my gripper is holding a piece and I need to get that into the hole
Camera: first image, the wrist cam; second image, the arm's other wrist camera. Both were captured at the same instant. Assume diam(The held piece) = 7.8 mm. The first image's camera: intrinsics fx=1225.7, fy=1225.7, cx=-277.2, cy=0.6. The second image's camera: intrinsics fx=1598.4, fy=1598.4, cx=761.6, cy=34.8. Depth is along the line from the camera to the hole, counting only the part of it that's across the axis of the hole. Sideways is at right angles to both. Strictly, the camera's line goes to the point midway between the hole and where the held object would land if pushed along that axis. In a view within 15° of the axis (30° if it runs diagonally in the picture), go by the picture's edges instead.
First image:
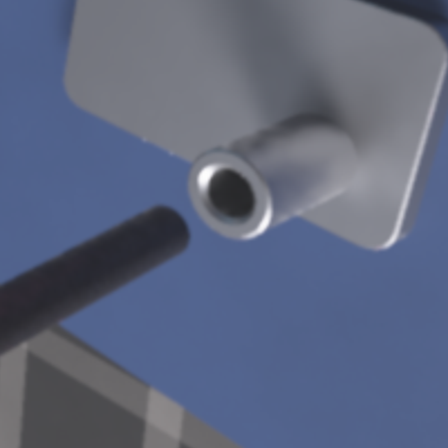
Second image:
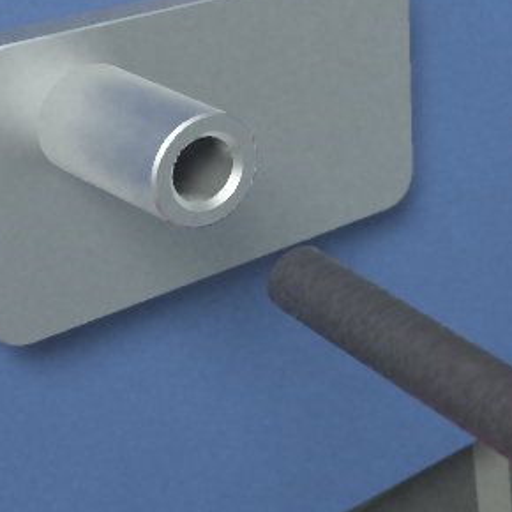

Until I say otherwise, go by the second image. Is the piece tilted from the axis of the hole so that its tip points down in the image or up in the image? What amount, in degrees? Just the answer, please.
Up, 4°

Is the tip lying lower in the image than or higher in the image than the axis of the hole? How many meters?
Lower, 0.0067 m
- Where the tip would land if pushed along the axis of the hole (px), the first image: (261, 186)

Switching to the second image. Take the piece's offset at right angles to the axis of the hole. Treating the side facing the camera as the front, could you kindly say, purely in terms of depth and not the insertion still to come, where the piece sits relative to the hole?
In front of it

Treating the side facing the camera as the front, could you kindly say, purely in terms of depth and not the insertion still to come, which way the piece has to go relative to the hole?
Toward the back
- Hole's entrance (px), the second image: (207, 171)
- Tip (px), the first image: (165, 230)
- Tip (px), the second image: (297, 277)
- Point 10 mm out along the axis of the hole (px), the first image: (189, 211)
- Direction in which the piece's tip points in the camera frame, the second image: [-0.74, -0.26, 0.62]
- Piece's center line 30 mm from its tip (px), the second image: (461, 381)
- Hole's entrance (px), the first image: (226, 194)

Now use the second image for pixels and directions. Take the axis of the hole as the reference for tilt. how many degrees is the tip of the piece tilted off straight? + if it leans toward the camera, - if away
-2°
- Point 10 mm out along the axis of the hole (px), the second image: (256, 193)
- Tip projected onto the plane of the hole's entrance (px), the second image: (171, 215)
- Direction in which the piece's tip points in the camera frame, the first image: [0.77, -0.18, 0.61]
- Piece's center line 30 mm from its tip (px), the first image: (43, 296)

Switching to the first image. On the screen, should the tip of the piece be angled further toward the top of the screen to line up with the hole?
No

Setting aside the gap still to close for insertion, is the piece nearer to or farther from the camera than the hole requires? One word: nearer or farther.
nearer

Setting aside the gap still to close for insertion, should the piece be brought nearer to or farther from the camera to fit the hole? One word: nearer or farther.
farther
